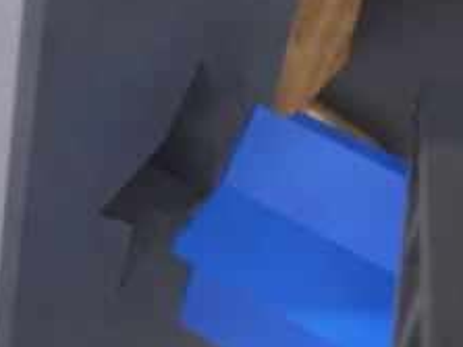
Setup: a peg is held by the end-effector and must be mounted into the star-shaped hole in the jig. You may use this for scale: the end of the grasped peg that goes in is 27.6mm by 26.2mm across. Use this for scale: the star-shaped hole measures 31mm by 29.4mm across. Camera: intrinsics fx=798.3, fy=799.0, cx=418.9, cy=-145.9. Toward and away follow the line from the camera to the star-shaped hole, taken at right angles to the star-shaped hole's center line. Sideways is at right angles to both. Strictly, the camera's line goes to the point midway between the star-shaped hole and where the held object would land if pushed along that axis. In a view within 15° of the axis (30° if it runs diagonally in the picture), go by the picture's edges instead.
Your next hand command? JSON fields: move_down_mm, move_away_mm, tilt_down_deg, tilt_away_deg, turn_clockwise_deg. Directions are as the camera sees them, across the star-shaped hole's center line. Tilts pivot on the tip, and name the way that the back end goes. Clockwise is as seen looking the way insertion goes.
{"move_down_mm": -0.6, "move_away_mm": 0.6, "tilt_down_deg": 0, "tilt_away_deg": 0, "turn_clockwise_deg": 0}
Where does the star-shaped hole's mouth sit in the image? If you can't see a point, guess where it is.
[181, 164]
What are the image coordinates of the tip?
[229, 195]
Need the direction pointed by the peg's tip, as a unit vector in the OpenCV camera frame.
[-0.90, -0.34, 0.25]
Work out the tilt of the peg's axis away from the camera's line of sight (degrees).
73 deg
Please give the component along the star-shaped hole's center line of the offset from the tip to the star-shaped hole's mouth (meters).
0.0076 m
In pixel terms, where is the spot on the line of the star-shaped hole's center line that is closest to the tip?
[232, 191]
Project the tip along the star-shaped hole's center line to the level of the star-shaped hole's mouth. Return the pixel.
[177, 168]
